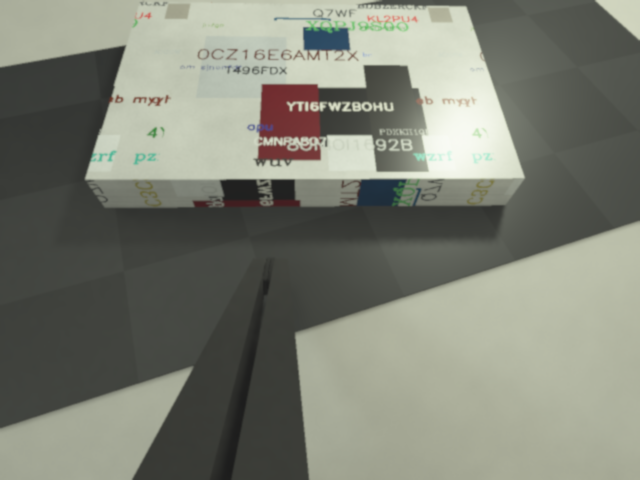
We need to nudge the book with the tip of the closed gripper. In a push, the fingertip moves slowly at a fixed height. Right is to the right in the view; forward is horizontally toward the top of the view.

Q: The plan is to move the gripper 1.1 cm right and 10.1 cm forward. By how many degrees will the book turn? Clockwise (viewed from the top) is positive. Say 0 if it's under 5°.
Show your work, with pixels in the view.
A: The push goes from [271, 264] to [303, 94].
In the view, it goes mostly up.
The center of mass is at [307, 94].
The push's line passes through the center of mass.
Pushing up, through the center of mass, slides it with almost no turn.
Answer: 0

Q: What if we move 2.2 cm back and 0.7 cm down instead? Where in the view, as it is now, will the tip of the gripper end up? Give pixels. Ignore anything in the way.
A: [269, 321]

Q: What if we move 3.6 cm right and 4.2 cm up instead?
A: [372, 209]
